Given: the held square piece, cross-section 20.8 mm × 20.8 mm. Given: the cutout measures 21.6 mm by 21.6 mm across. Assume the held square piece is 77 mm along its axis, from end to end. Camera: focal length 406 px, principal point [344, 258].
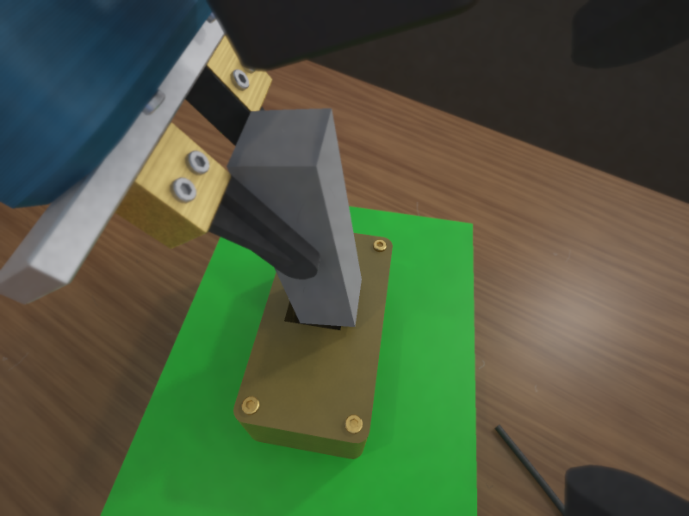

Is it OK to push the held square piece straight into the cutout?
No. Swing the held square piece's rear end 9° right and 2° toward the camera, pivoting on its tip. Move the held square piece 5.4 mm left and 1.3 mm away from the camera. Then push it straight in.

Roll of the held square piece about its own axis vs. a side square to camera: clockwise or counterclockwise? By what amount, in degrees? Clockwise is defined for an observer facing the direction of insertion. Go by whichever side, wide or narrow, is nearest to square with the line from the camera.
clockwise, 24°
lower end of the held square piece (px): [331, 300]
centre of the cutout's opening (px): [317, 300]
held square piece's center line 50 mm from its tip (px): [304, 213]
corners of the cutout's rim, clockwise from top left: [297, 273], [349, 281], [340, 330], [284, 321]
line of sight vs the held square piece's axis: 32°
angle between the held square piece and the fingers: 28°
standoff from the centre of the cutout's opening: 2.0 mm
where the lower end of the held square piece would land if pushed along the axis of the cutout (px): [331, 303]
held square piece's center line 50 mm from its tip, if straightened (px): [331, 216]
